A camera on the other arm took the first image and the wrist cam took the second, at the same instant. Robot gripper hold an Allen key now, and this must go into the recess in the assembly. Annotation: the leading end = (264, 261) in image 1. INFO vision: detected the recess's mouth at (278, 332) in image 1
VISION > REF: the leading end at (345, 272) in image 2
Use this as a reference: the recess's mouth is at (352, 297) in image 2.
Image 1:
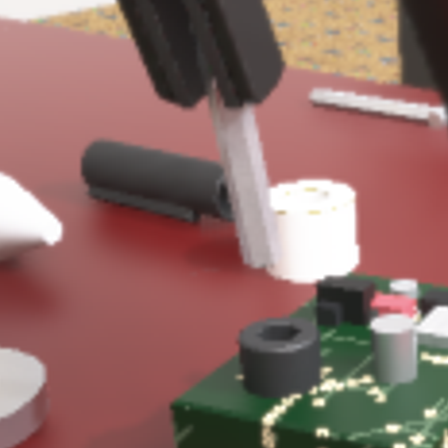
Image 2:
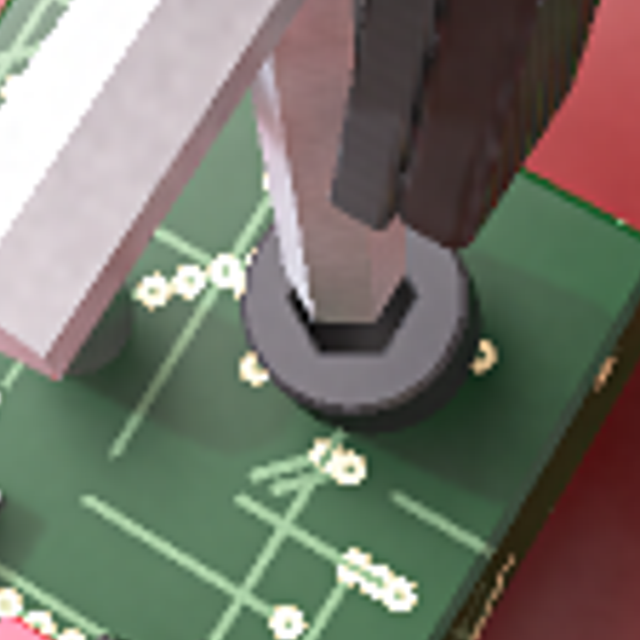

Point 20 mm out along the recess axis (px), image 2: (291, 212)
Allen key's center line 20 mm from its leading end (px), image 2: (331, 143)

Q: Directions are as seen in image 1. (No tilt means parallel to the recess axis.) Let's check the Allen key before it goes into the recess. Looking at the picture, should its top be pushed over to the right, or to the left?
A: Right

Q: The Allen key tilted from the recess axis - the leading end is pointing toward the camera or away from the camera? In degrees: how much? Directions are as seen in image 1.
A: Away, 3 deg

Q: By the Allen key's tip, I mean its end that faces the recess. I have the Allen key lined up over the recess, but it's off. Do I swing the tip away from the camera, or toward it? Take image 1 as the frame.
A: Toward the camera.
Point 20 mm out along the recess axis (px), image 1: (267, 205)

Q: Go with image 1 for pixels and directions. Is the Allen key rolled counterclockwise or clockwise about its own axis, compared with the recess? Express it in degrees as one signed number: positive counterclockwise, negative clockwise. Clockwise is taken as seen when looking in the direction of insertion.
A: 0
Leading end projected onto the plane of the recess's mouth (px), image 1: (270, 330)
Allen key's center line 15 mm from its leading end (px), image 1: (243, 167)

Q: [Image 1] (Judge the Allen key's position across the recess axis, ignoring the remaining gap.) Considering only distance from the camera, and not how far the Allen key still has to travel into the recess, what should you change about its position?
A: Move it closer to the camera

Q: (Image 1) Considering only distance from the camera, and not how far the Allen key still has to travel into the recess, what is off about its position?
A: It is too far from the camera
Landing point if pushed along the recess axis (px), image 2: (375, 314)
